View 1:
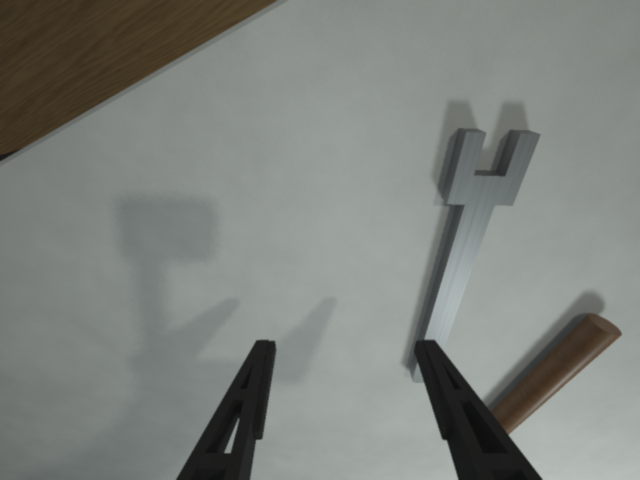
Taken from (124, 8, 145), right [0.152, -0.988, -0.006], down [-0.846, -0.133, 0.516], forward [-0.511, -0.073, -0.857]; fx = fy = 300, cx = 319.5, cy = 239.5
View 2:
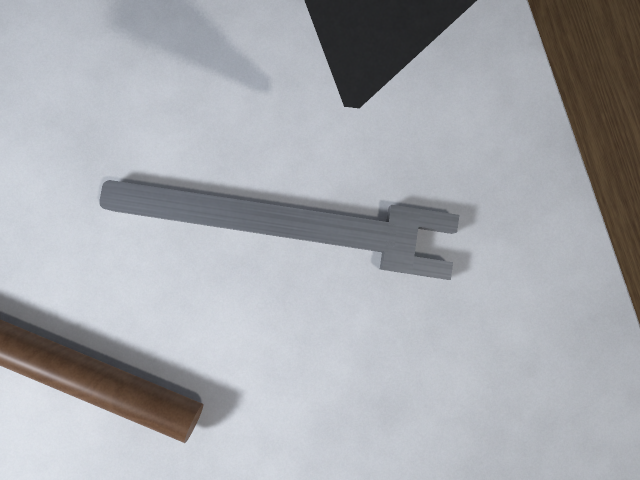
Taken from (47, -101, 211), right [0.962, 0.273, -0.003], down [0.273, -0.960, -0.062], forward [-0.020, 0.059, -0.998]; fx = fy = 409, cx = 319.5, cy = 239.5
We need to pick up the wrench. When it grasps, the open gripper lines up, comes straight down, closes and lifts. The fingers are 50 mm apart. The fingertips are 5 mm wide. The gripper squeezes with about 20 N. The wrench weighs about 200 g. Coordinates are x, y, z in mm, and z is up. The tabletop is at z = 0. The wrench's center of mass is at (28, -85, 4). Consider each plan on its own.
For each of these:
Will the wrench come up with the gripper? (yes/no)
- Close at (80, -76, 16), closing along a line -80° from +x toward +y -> no
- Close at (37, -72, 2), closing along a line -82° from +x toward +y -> yes
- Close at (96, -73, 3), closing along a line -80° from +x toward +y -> yes
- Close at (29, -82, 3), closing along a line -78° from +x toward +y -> yes
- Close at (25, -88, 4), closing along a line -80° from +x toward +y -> yes
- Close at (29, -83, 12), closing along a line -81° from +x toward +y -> no
